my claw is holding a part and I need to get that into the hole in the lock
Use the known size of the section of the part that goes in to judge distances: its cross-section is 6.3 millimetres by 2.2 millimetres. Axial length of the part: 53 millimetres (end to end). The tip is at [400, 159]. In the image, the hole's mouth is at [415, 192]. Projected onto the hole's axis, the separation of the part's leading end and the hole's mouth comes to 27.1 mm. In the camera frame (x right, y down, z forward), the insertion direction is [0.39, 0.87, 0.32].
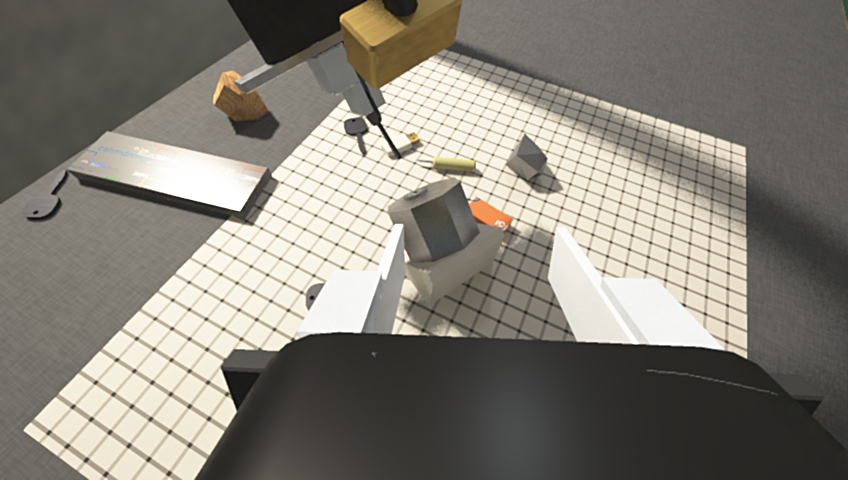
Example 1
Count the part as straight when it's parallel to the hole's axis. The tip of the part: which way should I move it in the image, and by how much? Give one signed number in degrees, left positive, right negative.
8.6°
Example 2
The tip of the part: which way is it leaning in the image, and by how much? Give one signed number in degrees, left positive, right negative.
-8.6°
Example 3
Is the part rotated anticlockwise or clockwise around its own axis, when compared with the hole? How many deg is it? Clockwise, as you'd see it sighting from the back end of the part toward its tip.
Unclear from this view: probably between 19.0 degrees clockwise and 35.0 degrees anticlockwise. A closer look or another angle would help.
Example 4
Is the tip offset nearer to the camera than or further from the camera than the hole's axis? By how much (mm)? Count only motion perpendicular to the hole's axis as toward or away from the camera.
Unclear from this view: somewhere between 4 mm nearer and 13 mm further. I'd look again from closer, or from another side.
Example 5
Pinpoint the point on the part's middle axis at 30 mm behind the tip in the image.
[377, 122]
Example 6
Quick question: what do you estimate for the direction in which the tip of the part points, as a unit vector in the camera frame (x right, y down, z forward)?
[0.52, 0.80, 0.31]
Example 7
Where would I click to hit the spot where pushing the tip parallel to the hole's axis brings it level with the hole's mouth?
[414, 192]
